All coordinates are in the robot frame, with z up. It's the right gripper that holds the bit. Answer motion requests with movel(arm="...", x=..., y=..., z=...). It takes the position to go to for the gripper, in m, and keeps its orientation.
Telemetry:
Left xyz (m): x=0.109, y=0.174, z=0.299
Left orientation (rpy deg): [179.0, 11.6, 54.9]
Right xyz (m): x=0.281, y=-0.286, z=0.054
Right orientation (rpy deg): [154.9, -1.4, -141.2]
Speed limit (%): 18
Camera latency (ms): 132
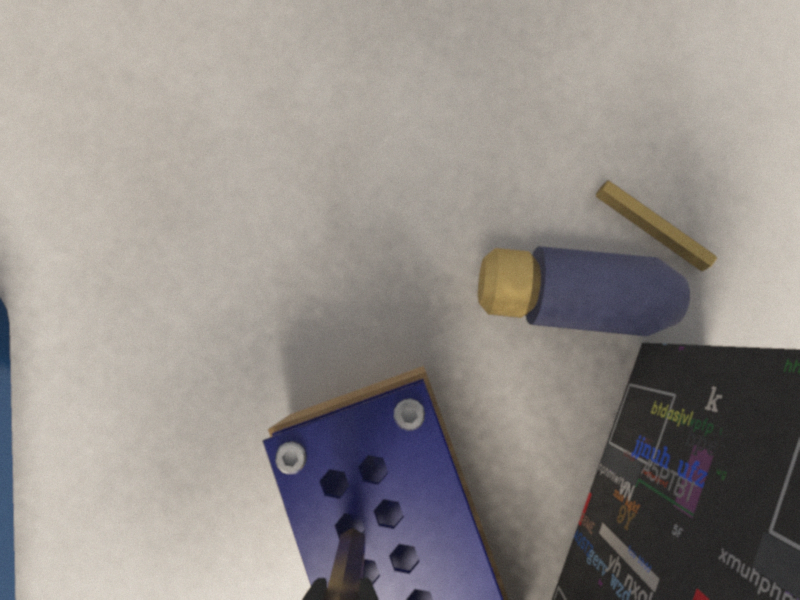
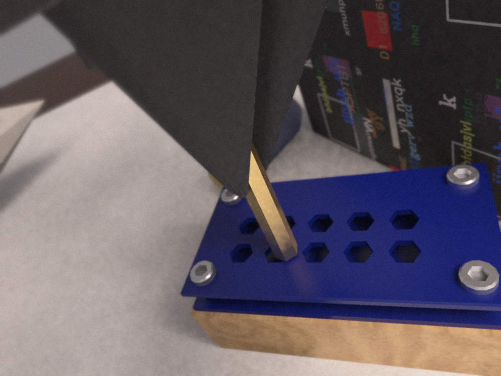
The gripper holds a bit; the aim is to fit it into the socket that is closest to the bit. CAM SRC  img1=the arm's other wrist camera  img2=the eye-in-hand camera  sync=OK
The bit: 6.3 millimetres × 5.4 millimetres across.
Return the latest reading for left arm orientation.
[179.0, 11.6, 54.9]
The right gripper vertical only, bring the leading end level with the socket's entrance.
movel(arm="right", x=0.281, y=-0.286, z=0.054)
